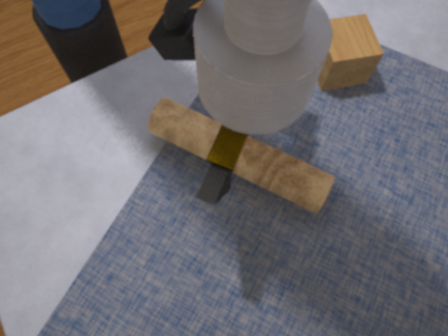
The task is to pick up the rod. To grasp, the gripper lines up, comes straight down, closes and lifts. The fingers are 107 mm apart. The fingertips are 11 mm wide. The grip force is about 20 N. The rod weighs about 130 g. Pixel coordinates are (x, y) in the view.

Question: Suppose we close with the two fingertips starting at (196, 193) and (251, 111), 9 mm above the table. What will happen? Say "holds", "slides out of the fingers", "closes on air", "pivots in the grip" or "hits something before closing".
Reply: holds
